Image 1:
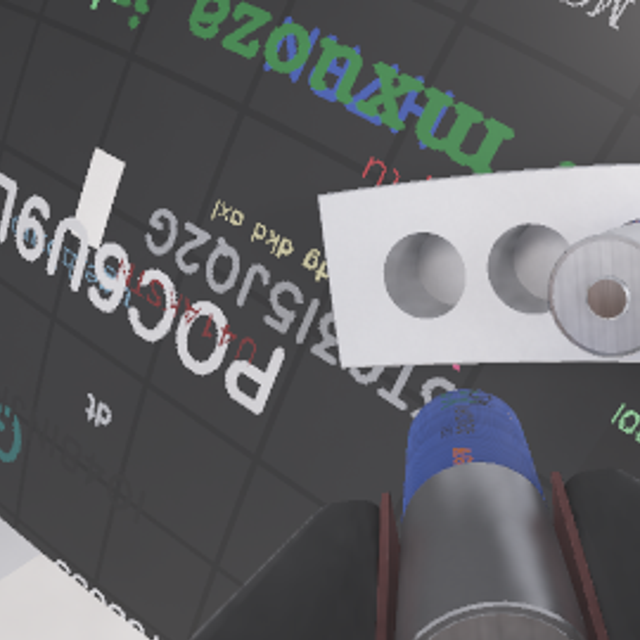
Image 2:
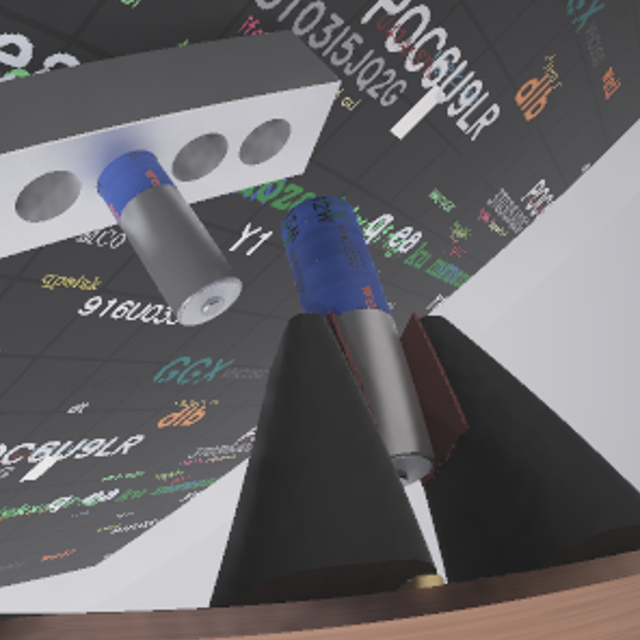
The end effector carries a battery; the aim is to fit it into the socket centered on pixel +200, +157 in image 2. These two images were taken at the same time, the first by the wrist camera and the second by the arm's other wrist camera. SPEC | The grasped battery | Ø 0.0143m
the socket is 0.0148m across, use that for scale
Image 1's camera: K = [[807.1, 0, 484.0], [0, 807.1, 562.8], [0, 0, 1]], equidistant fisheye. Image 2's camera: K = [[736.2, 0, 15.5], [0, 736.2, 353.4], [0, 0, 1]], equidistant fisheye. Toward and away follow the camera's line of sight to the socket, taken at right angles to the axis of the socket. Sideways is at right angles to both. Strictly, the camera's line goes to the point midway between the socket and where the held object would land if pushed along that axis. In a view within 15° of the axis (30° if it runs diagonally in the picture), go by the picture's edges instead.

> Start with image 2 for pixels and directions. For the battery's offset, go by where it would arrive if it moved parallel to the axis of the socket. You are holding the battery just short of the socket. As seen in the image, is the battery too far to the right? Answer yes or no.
Yes
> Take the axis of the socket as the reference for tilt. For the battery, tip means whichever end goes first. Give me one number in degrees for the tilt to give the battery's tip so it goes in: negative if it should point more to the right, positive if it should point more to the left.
+15°
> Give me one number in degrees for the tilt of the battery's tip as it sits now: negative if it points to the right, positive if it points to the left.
-15°
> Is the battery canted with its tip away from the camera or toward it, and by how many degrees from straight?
Tip away from the camera, 16°
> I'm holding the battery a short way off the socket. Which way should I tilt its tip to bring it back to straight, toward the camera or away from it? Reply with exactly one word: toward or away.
toward
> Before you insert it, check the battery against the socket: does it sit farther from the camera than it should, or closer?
Closer
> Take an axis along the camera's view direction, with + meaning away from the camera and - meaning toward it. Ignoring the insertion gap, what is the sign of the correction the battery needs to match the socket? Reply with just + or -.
+
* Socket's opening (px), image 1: [531, 269]
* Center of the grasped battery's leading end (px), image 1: [465, 443]
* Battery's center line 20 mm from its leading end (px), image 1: [474, 510]
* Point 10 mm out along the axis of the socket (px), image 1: [514, 276]
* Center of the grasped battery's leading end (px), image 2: [317, 221]
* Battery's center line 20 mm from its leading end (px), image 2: [346, 310]
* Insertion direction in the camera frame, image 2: [-0.37, -0.80, 0.47]
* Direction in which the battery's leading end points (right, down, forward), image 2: [0.00, -0.83, 0.55]
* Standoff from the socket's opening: 3.57 cm
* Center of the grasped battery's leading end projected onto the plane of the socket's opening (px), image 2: [217, 97]
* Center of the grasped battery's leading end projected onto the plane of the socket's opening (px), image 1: [539, 375]
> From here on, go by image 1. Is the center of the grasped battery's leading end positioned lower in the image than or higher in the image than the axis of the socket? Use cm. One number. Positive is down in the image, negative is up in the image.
1.74
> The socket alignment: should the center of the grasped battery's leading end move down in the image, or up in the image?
Up
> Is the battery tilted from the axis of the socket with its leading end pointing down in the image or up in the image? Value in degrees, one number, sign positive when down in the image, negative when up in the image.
-1
